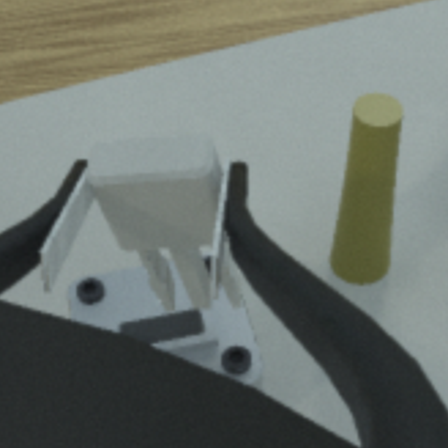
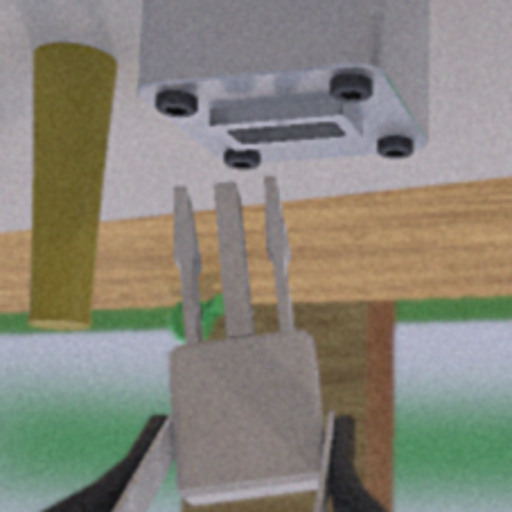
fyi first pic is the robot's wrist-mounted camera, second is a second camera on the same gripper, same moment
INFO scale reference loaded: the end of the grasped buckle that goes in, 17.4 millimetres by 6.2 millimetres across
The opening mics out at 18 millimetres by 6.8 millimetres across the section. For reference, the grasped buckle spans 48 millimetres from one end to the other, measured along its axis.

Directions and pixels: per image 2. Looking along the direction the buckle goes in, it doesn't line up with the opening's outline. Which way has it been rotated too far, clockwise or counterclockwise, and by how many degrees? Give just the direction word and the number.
clockwise 15
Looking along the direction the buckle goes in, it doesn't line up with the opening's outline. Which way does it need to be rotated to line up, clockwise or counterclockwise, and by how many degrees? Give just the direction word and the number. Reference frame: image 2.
counterclockwise 15
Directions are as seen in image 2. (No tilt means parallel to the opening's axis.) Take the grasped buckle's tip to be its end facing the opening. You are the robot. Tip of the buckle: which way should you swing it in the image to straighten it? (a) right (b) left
a
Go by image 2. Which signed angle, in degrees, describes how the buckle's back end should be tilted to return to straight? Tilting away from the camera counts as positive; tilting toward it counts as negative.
+9°
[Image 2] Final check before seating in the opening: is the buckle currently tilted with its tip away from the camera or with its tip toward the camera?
It is tilted with its tip 9° away from the camera.
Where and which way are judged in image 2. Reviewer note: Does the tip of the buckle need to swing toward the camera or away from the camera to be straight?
The tip needs to swing 9° toward the camera.
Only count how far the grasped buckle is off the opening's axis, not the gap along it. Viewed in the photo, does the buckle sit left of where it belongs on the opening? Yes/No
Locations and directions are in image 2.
Yes
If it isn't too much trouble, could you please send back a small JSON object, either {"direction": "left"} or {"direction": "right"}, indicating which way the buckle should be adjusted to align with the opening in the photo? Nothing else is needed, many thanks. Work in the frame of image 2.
{"direction": "right"}
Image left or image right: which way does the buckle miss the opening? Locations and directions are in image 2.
Image left
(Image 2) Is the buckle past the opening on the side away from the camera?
Yes
